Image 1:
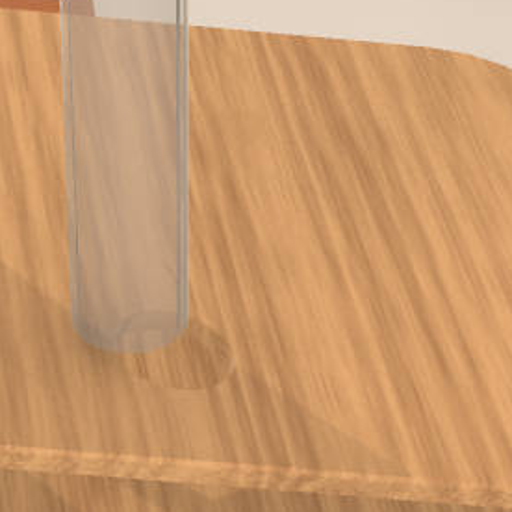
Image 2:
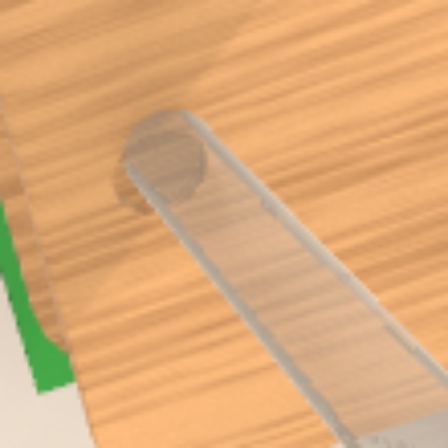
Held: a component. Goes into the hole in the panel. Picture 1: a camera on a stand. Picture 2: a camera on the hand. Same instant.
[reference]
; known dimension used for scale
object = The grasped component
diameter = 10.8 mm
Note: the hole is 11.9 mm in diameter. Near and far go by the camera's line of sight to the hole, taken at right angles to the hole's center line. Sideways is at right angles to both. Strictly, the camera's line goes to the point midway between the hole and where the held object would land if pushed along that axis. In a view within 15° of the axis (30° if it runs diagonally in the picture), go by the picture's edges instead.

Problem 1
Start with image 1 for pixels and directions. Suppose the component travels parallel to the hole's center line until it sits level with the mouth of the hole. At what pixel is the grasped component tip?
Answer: (123, 339)
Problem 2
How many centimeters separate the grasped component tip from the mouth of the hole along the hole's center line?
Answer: 0.3 cm
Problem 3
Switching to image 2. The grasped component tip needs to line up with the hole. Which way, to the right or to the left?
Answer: Left
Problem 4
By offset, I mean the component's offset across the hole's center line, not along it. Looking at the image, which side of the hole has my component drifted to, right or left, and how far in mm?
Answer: Right, 2 mm
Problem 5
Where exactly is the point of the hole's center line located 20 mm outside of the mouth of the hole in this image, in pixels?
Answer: (216, 265)
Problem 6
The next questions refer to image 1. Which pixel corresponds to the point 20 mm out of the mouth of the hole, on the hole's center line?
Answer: (222, 177)
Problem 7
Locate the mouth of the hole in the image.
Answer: (172, 349)
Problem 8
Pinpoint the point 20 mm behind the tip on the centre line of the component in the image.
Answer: (126, 141)
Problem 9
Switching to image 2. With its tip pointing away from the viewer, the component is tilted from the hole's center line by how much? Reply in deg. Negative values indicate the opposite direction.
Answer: 12
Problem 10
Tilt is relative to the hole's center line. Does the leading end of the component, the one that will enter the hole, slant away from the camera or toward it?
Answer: away
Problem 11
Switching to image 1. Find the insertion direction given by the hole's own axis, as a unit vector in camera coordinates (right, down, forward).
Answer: [-0.11, 0.79, 0.61]
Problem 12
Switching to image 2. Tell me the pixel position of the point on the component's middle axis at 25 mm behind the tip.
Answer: (234, 228)
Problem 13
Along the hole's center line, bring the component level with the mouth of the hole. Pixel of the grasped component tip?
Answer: (160, 140)
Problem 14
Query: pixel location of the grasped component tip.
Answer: (168, 152)
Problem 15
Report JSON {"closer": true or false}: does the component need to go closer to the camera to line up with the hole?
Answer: {"closer": false}
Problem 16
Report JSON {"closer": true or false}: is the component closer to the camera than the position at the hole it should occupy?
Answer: {"closer": true}
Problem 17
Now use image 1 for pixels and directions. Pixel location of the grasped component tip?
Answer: (129, 317)
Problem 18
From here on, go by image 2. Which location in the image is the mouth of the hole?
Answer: (159, 172)
